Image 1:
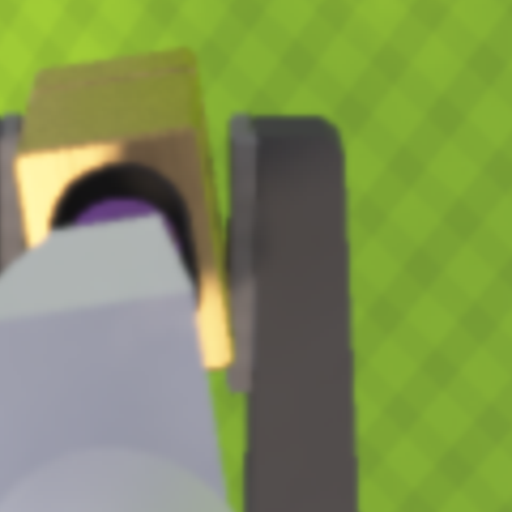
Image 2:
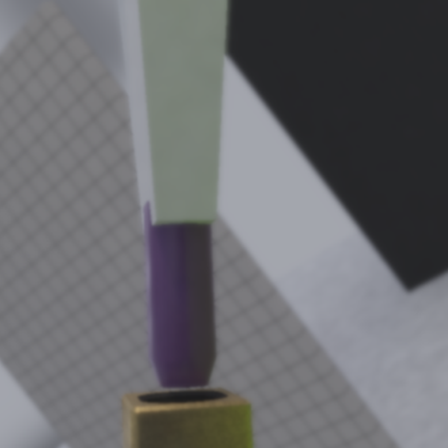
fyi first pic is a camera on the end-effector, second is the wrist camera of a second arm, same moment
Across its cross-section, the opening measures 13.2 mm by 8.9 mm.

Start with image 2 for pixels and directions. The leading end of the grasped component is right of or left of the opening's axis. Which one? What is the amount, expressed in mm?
right, 0.2 mm
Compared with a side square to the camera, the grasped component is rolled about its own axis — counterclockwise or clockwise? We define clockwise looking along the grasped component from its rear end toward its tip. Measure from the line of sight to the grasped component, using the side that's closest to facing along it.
counterclockwise
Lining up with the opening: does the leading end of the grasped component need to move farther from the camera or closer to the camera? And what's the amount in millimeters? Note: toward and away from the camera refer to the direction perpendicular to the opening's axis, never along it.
farther, 0.3 mm
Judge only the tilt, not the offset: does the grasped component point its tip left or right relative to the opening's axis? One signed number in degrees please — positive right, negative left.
0
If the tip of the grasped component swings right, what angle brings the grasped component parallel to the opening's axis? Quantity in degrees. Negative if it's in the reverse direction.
0
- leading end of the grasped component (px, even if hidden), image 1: (127, 271)
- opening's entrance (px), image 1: (124, 262)
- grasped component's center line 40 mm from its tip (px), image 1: (120, 488)
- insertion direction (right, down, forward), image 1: [-0.01, -0.12, 0.99]
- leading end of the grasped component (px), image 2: (183, 384)
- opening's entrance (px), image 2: (181, 396)
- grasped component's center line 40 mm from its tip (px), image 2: (170, 53)
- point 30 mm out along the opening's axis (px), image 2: (171, 143)
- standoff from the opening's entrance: 1.3 mm
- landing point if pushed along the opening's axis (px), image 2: (183, 396)
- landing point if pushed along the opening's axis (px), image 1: (128, 266)
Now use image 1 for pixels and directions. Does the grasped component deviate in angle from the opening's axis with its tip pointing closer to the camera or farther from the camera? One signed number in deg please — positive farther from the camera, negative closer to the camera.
0
